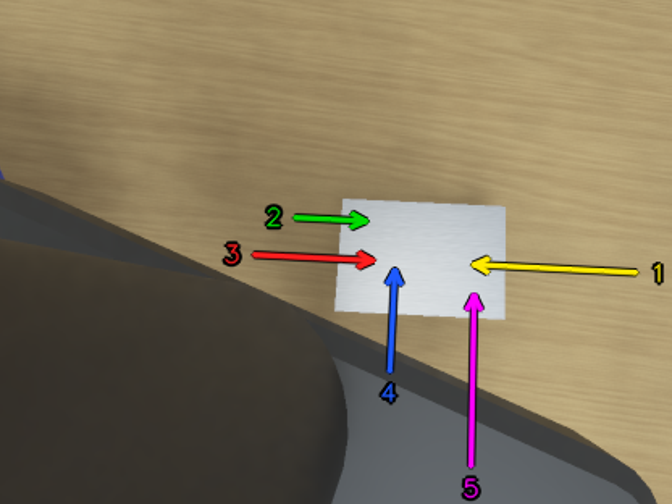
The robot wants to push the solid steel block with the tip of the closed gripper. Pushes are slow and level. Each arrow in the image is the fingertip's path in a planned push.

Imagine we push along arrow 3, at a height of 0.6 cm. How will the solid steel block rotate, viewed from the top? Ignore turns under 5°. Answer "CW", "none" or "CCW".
none
